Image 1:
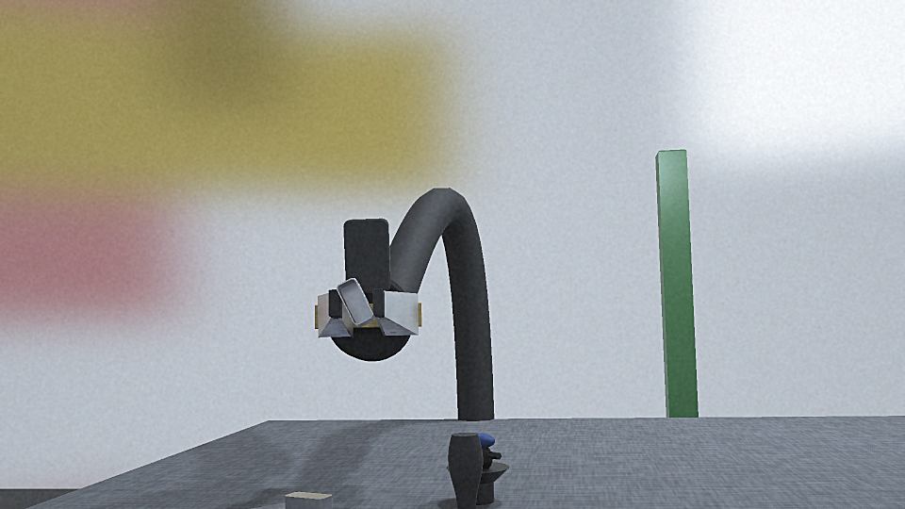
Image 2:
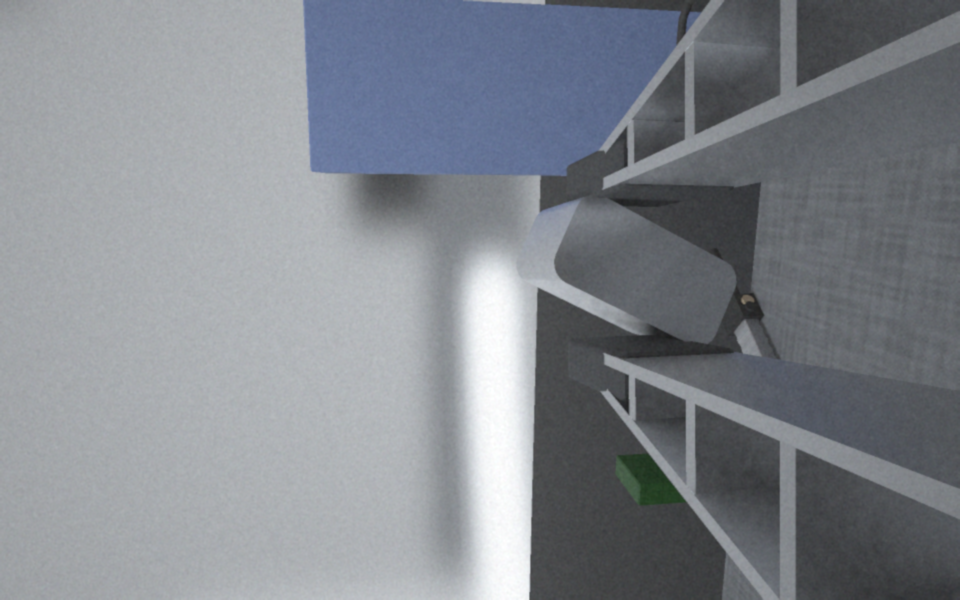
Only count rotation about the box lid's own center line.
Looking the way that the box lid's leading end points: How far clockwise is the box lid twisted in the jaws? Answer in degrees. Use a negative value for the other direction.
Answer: +26
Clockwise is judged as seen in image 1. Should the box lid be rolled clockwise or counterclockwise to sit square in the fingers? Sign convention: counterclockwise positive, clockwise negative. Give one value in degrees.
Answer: -26
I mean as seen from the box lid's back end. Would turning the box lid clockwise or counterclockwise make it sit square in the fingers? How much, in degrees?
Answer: counterclockwise, 26 deg
